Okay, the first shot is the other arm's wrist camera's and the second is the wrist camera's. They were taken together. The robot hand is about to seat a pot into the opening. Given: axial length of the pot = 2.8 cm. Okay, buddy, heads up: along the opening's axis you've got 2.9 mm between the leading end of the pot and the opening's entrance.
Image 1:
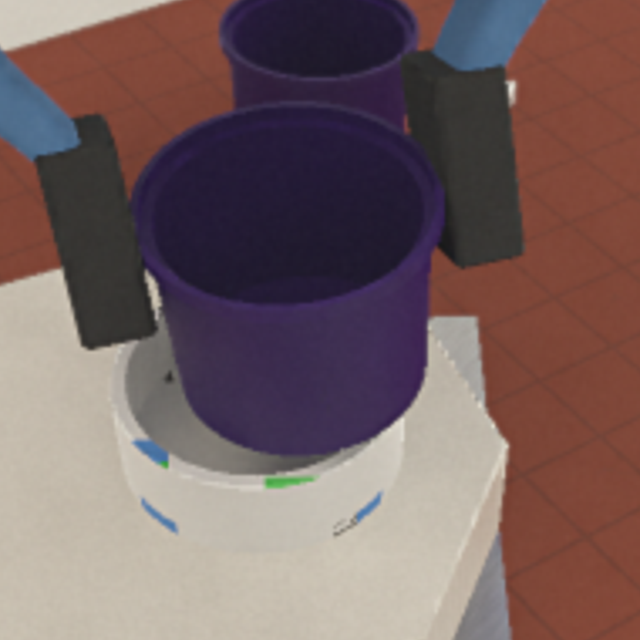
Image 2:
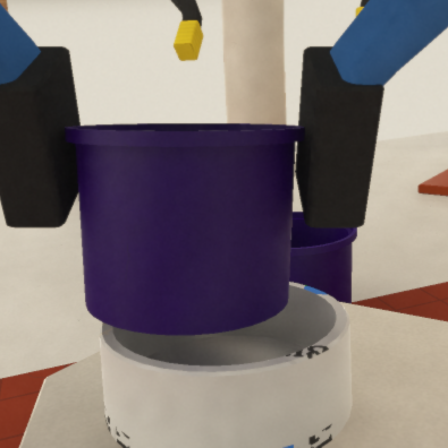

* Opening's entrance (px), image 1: [258, 374]
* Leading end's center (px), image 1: [303, 361]
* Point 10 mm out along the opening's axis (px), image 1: [254, 321]
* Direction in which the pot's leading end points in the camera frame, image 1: [0.01, 0.62, 0.79]
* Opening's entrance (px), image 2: [224, 314]
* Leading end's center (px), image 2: [188, 294]
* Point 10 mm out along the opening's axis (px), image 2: [221, 255]
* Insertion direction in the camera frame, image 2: [0.05, 0.99, 0.10]
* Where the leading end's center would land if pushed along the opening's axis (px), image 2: [189, 311]
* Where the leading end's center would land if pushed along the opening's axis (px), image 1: [304, 376]

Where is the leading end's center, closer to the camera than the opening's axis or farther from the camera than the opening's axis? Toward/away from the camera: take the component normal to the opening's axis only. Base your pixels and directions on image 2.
Farther

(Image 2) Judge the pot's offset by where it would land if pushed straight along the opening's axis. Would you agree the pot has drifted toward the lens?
No

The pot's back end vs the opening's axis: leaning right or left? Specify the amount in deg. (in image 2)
3° right

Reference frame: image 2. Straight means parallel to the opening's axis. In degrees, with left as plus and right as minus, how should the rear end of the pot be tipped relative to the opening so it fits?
+3°
